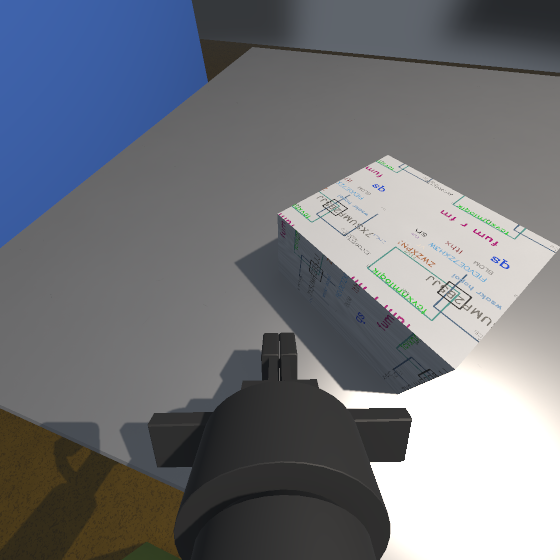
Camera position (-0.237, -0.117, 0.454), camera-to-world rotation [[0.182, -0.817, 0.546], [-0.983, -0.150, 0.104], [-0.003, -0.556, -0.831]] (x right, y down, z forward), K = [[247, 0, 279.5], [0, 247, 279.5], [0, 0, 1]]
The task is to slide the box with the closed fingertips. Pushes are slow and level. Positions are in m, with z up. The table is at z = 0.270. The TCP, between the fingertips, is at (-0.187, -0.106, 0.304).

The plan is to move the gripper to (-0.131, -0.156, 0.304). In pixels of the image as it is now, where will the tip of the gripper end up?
(360, 284)

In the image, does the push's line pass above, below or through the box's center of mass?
Through it

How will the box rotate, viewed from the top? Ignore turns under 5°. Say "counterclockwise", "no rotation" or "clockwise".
no rotation

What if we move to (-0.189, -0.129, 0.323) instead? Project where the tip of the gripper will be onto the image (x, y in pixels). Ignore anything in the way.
(319, 345)

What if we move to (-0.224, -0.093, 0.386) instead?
(203, 368)

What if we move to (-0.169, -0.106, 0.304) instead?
(284, 319)

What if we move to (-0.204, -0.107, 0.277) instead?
(276, 383)

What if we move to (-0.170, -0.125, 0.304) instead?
(312, 325)

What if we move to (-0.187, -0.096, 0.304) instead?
(262, 342)
